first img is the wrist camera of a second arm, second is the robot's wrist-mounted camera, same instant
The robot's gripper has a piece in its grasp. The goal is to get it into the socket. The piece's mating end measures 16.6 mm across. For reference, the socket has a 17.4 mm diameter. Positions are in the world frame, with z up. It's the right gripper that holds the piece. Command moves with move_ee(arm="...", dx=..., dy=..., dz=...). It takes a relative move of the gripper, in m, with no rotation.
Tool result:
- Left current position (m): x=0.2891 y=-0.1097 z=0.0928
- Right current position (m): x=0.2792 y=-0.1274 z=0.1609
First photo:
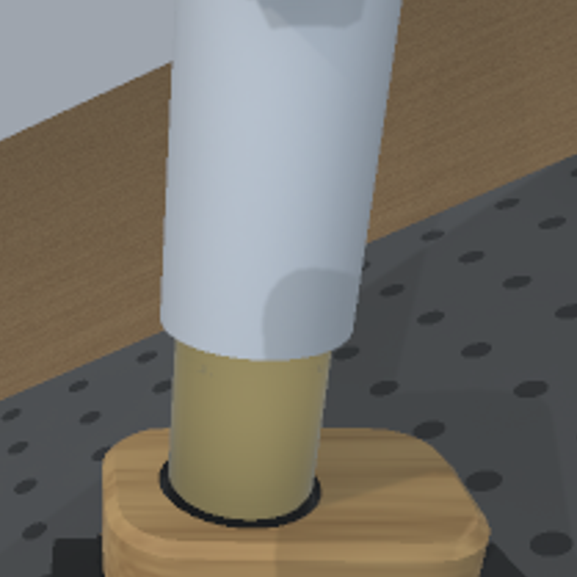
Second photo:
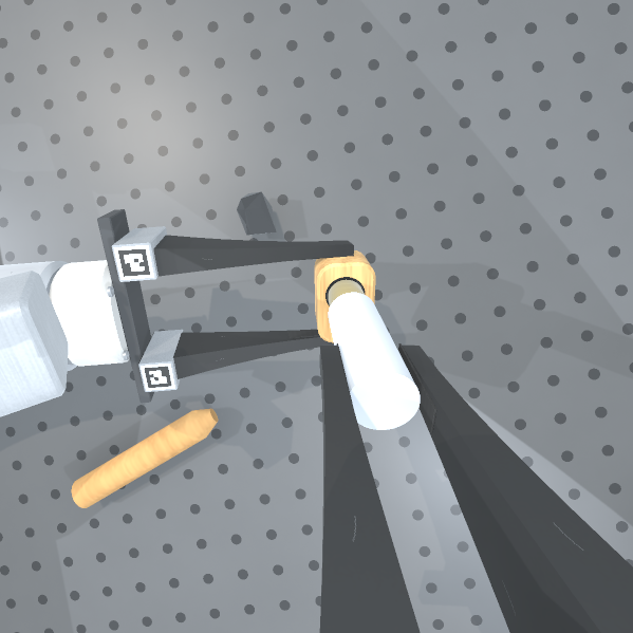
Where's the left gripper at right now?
x=0.2891 y=-0.1097 z=0.0928
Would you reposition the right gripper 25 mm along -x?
move_ee(arm="right", dx=-0.0250, dy=0.0000, dz=0.0000)
